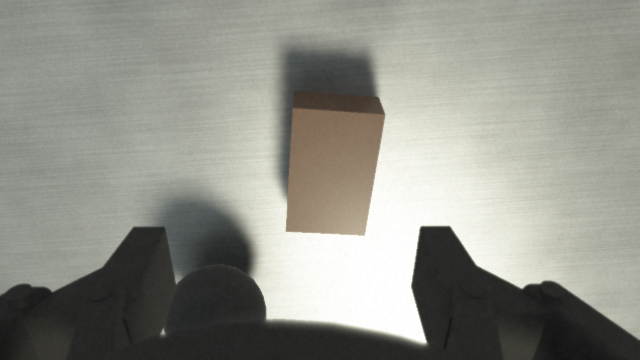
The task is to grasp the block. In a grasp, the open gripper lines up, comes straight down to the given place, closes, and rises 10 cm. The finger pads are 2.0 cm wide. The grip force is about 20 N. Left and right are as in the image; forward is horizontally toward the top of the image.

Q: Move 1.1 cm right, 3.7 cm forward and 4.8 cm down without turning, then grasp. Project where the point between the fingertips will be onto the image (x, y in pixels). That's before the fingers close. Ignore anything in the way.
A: (329, 59)

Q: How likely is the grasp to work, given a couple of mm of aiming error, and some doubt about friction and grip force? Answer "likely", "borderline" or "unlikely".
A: unlikely

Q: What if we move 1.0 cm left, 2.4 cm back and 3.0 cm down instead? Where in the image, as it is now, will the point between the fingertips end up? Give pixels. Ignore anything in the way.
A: (267, 254)

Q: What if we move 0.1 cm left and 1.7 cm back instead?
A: (293, 307)

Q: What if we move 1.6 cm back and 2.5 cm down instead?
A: (297, 244)
